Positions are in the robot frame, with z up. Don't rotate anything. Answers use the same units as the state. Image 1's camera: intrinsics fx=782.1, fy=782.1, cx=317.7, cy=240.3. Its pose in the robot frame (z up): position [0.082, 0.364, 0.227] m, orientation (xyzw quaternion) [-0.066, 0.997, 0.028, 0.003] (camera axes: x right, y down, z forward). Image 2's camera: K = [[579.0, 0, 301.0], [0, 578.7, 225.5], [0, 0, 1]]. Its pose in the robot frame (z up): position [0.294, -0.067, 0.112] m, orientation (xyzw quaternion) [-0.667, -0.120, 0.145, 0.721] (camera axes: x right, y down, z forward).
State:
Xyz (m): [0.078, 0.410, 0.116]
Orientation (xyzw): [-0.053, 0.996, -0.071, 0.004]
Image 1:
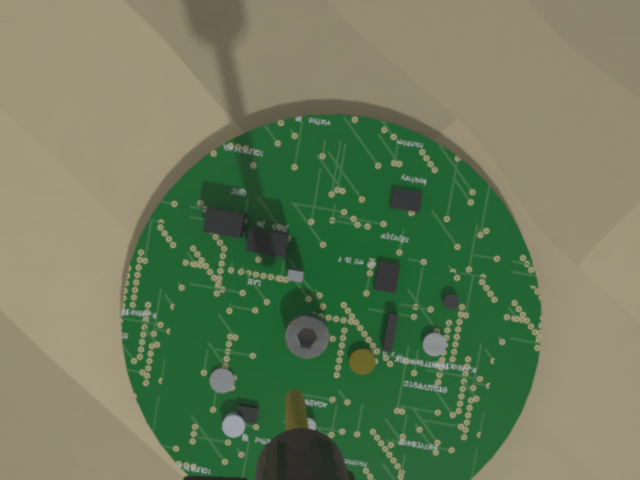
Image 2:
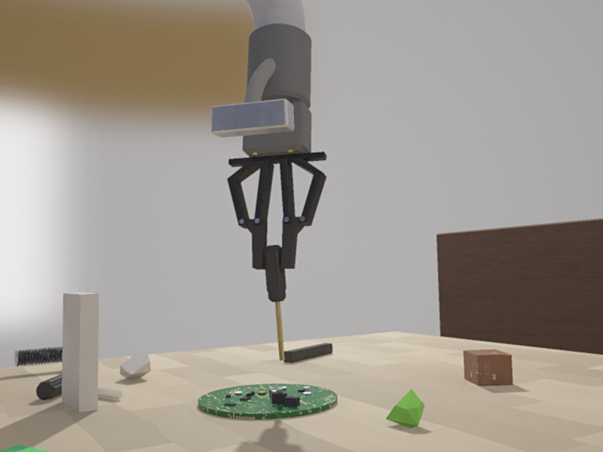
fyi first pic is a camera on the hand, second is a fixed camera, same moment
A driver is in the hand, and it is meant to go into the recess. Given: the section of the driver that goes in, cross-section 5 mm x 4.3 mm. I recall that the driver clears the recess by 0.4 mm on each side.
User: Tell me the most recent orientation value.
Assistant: [-0.053, 0.996, -0.071, 0.004]

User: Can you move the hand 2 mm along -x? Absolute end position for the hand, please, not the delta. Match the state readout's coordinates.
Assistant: [0.076, 0.410, 0.116]

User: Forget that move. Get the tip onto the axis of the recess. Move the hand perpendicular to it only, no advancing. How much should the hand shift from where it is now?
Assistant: [-0.001, -0.011, 0.000]
